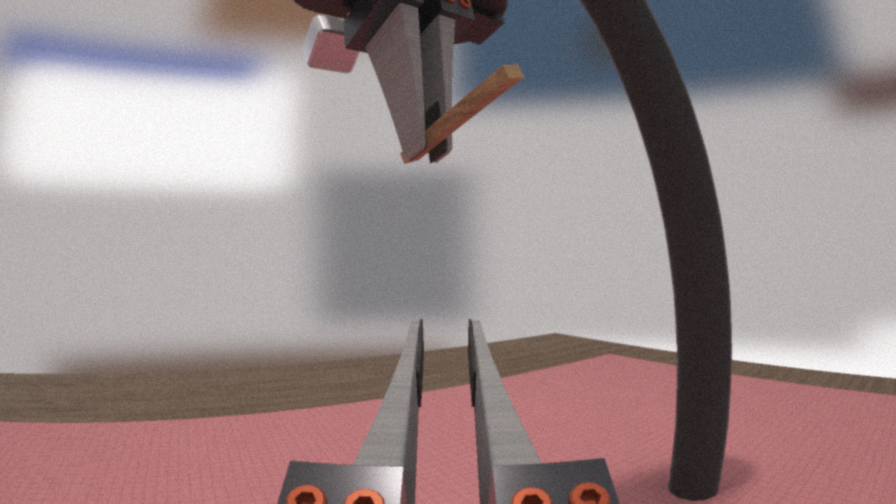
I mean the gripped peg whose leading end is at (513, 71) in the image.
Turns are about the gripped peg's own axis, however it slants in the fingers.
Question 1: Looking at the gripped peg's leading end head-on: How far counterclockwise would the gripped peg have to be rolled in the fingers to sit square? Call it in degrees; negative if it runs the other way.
-20
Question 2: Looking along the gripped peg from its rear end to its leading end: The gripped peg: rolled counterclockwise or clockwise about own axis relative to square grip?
Clockwise
